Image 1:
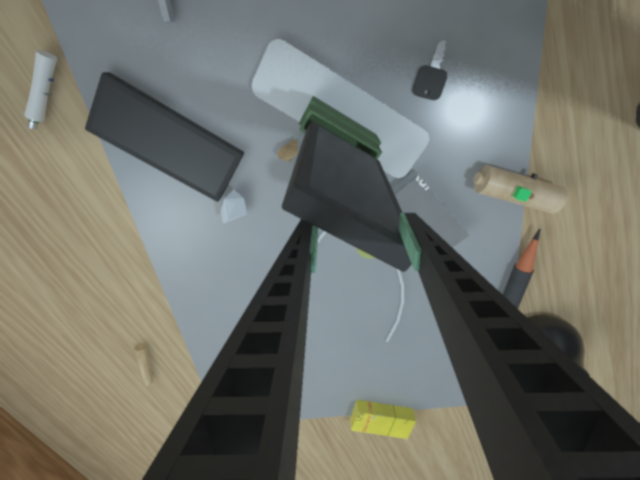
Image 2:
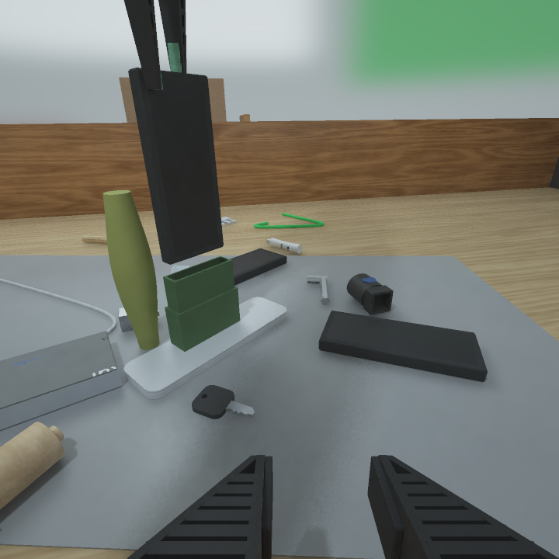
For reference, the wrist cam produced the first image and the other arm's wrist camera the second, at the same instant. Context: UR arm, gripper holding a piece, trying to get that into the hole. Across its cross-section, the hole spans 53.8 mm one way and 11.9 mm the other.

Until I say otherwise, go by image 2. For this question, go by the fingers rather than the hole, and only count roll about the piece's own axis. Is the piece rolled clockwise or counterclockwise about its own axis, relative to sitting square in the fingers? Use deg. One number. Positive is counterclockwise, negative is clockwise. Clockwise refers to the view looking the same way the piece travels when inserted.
-32
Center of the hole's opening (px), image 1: (341, 141)
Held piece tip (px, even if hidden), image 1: (342, 148)
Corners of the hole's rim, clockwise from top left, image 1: (311, 112), (378, 153), (369, 167), (302, 128)
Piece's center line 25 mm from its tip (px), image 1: (344, 158)
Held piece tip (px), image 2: (194, 254)
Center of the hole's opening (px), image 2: (199, 267)
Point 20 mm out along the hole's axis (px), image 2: (196, 244)
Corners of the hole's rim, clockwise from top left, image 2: (166, 276), (220, 256), (229, 259), (175, 280)
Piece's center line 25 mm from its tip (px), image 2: (190, 223)
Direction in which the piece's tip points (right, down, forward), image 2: [0.02, 0.91, 0.42]
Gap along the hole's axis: 11.9 mm
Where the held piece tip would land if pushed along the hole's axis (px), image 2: (196, 268)
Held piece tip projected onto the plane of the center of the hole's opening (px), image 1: (342, 144)

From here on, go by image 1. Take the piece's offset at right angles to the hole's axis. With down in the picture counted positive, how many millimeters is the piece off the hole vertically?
2.2 mm
